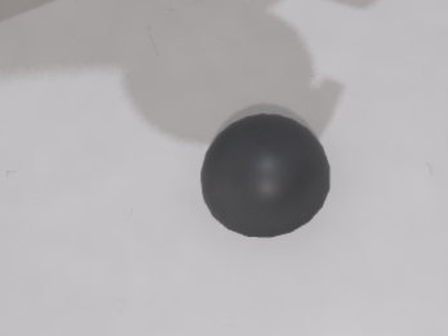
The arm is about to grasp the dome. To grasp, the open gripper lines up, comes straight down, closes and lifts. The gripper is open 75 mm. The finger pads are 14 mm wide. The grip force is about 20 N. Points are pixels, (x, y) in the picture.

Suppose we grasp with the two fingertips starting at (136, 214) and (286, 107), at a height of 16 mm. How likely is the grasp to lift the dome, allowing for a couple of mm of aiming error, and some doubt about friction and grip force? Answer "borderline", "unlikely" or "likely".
unlikely
